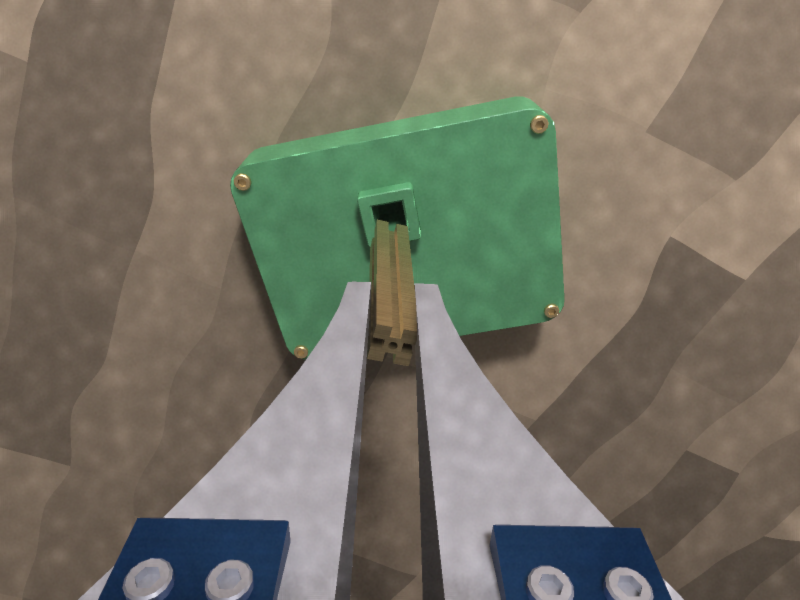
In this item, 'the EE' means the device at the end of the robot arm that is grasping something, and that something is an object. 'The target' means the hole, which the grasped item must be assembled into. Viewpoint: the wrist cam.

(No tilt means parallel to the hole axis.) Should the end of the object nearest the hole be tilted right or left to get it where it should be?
right
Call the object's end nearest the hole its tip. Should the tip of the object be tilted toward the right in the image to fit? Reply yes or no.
yes
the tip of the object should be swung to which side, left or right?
right
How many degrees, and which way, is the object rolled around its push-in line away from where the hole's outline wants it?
25° clockwise.
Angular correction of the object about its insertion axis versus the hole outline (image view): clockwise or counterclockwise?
counterclockwise
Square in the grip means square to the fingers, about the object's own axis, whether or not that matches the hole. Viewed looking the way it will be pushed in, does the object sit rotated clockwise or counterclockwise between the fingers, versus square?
clockwise
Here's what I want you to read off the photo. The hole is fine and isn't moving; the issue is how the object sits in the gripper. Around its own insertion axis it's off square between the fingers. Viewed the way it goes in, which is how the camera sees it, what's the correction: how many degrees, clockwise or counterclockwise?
12 degrees counterclockwise
